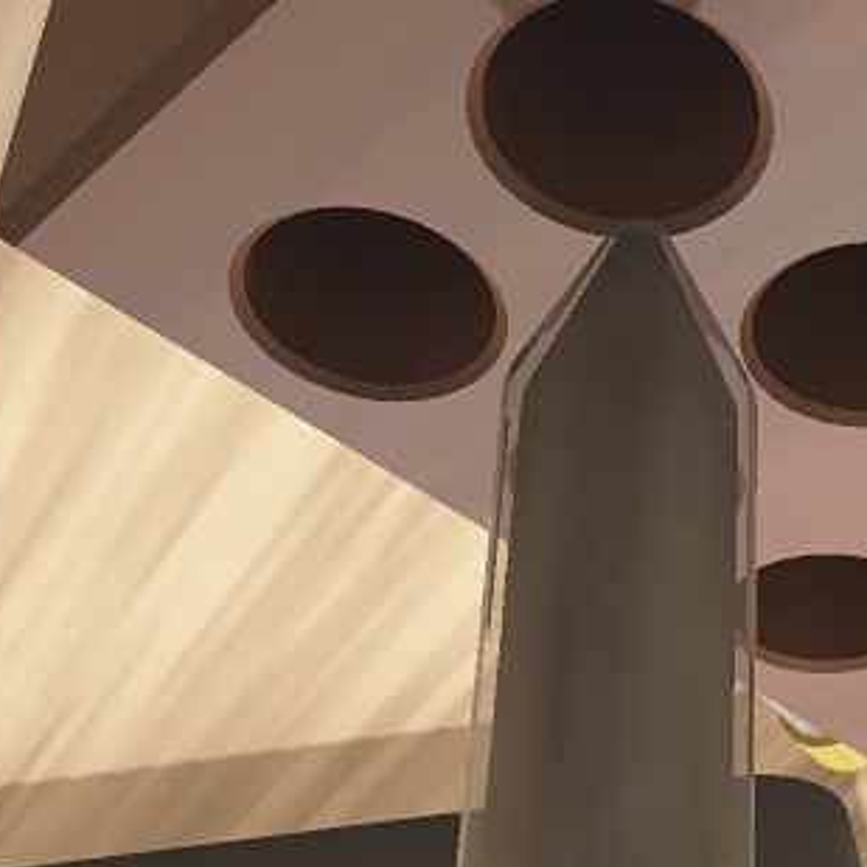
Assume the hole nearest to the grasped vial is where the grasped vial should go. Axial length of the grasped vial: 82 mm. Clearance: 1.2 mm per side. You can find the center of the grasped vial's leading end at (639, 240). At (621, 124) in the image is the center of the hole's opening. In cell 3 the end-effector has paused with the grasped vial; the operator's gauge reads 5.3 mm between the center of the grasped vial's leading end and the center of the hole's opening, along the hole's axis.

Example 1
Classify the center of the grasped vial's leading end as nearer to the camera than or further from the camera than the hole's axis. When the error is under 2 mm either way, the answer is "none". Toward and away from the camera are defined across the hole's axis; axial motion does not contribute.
Further

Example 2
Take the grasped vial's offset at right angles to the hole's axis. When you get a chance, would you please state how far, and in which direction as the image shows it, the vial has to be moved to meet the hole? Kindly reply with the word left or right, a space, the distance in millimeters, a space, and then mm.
left 1.6 mm

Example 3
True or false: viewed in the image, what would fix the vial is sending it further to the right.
False

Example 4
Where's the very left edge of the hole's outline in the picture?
(480, 108)

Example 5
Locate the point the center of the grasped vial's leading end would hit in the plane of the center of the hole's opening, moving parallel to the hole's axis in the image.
(642, 182)
